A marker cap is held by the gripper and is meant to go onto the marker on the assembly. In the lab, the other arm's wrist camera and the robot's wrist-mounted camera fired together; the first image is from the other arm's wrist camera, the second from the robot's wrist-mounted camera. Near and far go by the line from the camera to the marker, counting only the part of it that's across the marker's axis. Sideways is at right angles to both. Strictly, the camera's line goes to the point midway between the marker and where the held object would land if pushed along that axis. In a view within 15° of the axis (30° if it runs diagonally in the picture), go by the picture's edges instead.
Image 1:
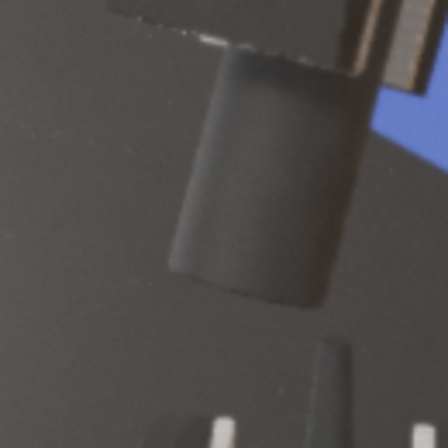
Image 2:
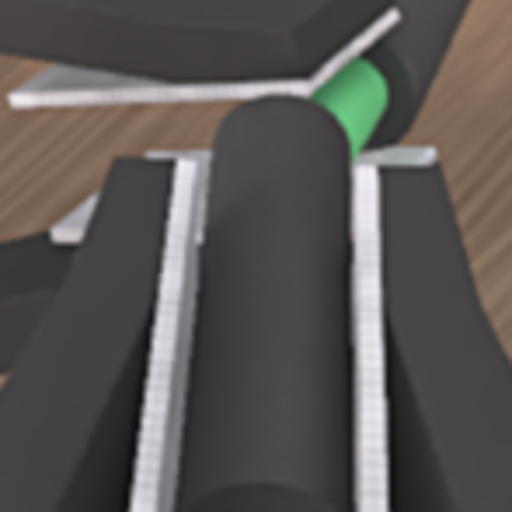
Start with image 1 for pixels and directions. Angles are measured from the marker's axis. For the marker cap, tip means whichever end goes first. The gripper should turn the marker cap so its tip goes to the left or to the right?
So the tip goes to the right.

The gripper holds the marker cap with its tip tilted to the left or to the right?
The tip is tilted to the left.

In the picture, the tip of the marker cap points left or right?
left

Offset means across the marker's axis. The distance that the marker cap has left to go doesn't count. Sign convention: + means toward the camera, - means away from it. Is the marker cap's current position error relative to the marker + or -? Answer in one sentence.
The error is -.

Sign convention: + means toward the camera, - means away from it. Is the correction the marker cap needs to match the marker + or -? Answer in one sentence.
The correction is +.

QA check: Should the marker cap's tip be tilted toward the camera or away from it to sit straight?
The tip should be tilted 11° away from the camera.

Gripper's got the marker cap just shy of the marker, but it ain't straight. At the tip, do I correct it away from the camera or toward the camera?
Away

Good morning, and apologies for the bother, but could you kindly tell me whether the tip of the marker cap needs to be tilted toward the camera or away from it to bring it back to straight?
Away

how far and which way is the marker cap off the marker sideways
7.5 mm left

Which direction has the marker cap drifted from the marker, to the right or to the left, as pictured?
It has drifted to the left.
